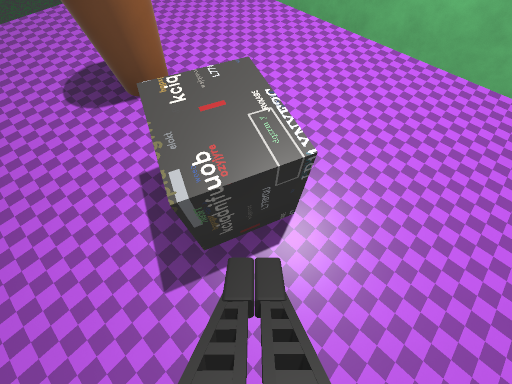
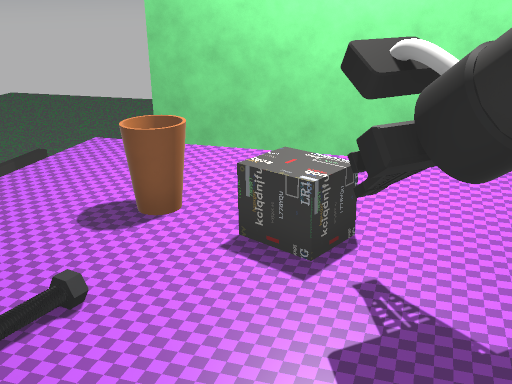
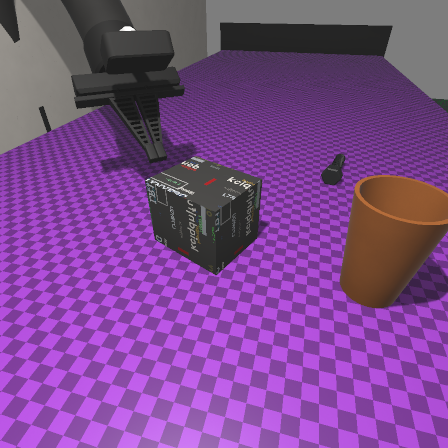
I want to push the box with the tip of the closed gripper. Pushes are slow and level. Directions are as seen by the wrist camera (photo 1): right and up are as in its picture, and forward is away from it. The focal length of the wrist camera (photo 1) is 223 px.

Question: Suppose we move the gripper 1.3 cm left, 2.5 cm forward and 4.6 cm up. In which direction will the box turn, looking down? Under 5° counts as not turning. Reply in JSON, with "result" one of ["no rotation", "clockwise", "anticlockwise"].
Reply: {"result": "no rotation"}

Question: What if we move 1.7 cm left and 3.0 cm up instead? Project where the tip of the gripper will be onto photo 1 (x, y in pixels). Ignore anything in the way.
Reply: (212, 190)

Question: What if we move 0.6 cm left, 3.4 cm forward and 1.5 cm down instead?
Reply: (243, 273)

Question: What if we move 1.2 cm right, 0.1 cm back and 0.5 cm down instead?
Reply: (284, 280)

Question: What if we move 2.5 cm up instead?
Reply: (254, 204)

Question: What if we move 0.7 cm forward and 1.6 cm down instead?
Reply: (254, 299)

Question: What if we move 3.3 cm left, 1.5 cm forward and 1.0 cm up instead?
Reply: (184, 234)

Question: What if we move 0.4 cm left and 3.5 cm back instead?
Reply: (235, 313)

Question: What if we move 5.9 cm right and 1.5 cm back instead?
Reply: (431, 281)
